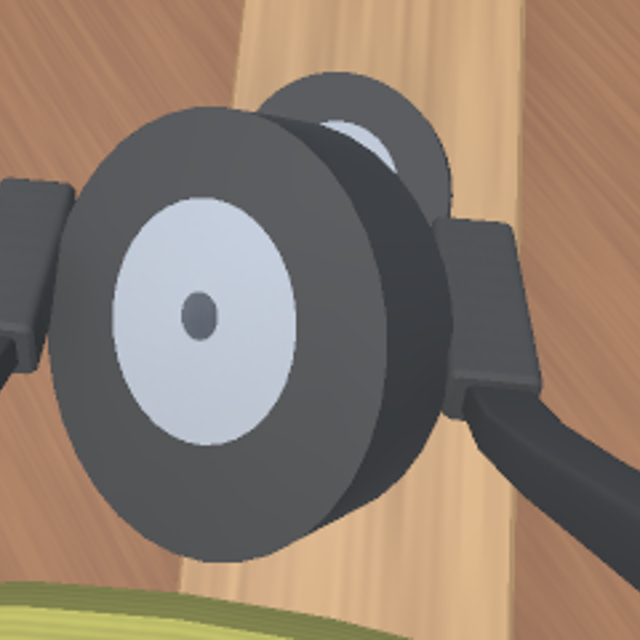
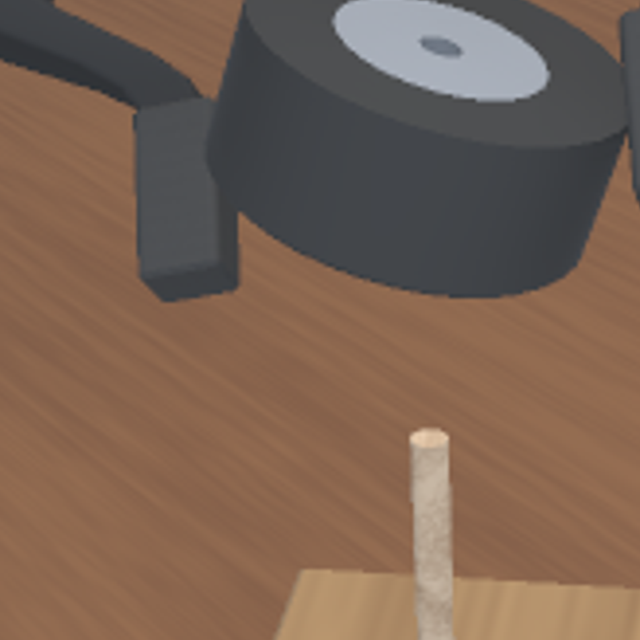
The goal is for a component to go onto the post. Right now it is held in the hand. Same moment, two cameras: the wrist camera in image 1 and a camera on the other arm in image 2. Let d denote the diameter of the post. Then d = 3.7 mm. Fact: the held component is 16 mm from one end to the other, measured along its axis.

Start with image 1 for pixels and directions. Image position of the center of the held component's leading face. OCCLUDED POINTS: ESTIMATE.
(285, 304)
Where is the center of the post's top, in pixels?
(285, 180)
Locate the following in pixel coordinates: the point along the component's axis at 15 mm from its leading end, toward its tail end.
(207, 314)
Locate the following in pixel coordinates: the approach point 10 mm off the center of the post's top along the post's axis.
(269, 180)
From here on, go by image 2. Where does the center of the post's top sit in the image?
(429, 438)
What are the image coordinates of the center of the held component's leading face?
(391, 198)
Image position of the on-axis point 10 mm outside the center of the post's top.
(426, 346)
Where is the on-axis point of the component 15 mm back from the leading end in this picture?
(436, 59)
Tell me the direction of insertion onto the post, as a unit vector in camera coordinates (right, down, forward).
[0.11, 0.85, 0.52]
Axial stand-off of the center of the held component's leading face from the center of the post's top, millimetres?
19.7 mm
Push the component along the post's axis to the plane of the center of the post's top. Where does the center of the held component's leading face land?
(398, 377)
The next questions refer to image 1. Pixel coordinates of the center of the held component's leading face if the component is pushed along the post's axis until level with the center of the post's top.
(315, 287)
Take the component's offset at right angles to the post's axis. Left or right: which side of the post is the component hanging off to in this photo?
right
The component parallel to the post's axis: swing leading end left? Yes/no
yes
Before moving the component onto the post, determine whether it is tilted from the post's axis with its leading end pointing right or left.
right
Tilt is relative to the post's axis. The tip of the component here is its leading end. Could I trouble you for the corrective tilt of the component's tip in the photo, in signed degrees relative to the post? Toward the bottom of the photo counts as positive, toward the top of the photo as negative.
-1.5°
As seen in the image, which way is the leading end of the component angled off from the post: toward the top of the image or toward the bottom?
bottom
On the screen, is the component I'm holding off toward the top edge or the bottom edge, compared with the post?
bottom
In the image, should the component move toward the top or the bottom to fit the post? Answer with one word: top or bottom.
top
